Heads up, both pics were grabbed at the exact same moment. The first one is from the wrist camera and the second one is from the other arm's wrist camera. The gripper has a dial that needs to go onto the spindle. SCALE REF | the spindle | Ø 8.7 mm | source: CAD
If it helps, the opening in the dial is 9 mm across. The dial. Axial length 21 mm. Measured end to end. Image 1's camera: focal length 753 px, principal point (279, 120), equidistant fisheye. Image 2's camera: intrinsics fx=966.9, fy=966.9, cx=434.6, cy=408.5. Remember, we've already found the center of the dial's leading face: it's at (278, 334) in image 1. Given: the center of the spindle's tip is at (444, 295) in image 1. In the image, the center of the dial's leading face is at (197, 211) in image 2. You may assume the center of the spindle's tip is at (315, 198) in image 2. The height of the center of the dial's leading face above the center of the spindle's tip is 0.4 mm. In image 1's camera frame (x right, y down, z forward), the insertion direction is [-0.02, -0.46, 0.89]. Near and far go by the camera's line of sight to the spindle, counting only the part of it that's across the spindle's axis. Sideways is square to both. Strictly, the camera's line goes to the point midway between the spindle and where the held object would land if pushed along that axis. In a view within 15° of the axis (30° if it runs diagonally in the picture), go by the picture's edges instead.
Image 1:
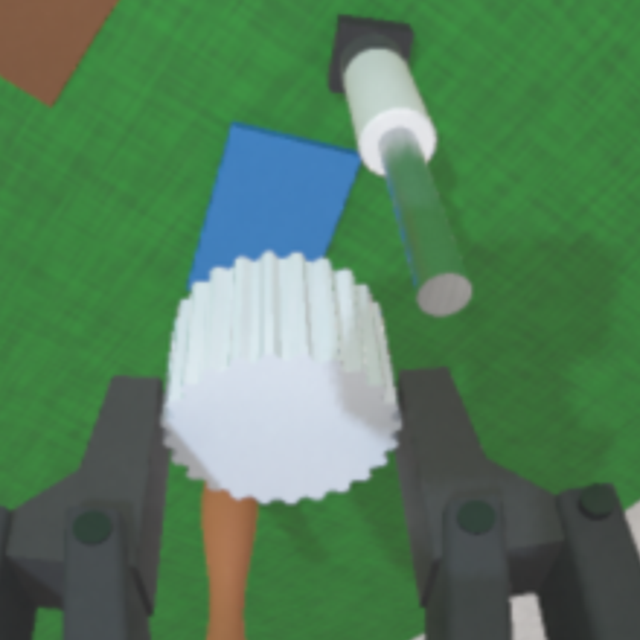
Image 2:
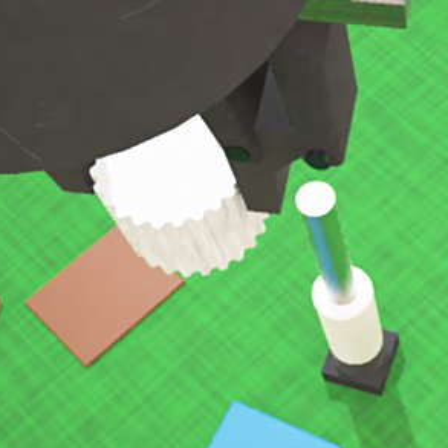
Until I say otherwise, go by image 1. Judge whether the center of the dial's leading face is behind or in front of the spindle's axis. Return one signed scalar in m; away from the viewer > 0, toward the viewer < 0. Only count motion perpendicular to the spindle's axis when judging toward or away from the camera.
+0.002
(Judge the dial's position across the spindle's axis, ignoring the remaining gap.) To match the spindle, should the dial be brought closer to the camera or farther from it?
Closer
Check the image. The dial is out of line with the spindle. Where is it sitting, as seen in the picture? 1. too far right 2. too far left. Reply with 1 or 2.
2
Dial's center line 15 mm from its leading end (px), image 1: (280, 403)
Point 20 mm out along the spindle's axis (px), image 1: (471, 386)
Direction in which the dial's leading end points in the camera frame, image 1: [-0.02, -0.44, 0.90]
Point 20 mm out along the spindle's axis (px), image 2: (301, 148)
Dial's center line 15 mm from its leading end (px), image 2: (178, 174)
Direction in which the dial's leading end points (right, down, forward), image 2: [0.03, 0.33, 0.94]
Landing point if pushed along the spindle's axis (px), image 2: (197, 212)
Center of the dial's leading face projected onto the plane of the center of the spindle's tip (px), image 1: (278, 333)
